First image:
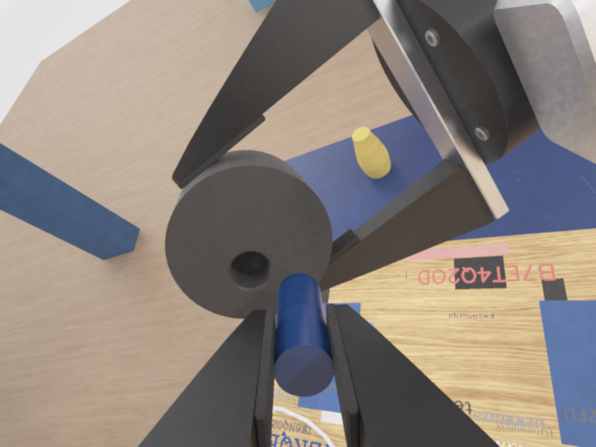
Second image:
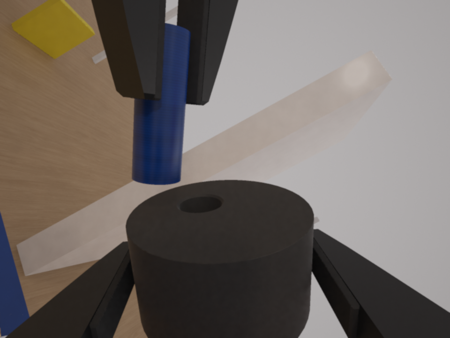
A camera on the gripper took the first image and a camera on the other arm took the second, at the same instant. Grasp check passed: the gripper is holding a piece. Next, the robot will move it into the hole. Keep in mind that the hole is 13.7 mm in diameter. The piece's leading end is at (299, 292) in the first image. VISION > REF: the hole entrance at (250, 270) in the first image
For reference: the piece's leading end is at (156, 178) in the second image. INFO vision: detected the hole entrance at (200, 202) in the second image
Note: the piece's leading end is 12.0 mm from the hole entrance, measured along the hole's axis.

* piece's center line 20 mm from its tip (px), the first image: (301, 326)
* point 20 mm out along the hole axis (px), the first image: (255, 303)
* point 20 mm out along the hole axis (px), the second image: (195, 140)
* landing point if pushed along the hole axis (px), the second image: (161, 218)
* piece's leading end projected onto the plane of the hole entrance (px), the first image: (292, 274)
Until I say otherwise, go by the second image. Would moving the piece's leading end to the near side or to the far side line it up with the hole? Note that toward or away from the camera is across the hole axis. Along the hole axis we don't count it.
far side
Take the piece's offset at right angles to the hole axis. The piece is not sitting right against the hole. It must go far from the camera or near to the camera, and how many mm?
Far from the camera, by 8.1 mm.
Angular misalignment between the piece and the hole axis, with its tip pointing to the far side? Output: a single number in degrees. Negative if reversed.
-3
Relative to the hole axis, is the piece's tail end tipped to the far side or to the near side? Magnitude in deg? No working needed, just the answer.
3 degrees to the far side
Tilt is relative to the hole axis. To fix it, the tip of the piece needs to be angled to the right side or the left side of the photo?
It needs to be angled to the right side.
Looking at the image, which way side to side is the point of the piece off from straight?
Left
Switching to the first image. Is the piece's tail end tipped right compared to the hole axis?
no
